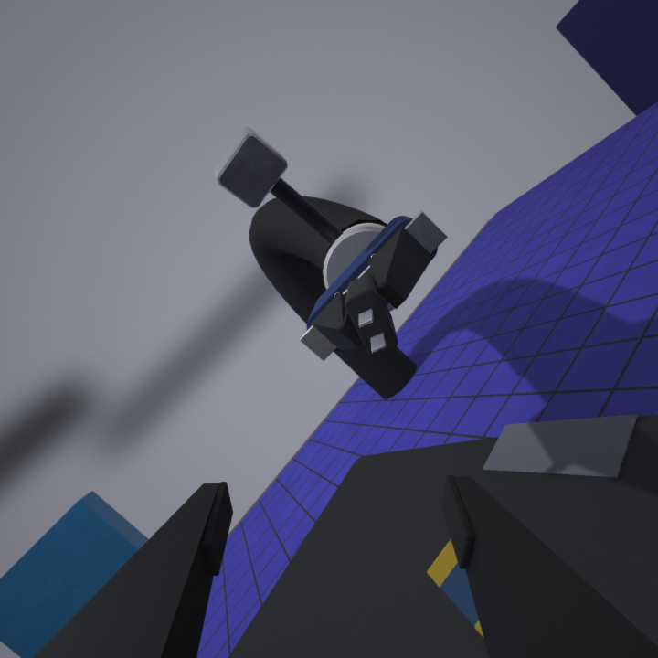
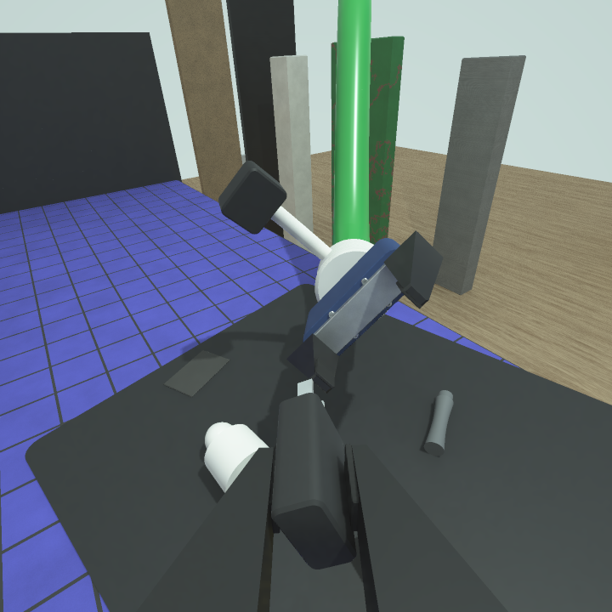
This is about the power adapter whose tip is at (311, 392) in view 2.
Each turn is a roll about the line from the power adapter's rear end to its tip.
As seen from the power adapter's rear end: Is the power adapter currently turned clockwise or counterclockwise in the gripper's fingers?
counterclockwise
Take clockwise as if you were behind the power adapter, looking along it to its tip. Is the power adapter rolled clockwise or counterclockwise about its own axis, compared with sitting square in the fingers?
counterclockwise
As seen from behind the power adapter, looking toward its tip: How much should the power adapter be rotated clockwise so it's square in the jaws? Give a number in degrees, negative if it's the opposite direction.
21
